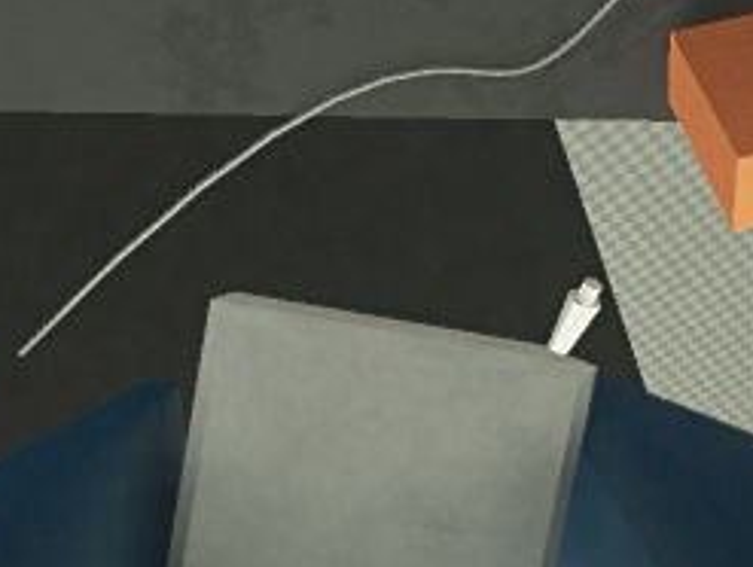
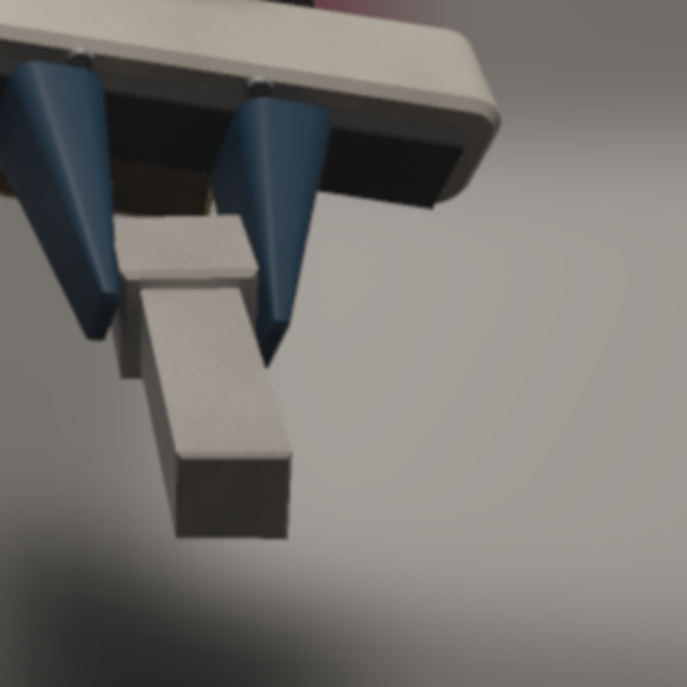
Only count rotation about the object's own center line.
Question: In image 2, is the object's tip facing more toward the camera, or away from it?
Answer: toward
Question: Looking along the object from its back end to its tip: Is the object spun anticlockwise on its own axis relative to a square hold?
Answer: no
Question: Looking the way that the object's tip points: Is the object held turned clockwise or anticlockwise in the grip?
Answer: clockwise
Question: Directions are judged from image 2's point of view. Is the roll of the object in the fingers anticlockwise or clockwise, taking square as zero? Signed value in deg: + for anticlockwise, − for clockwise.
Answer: +13
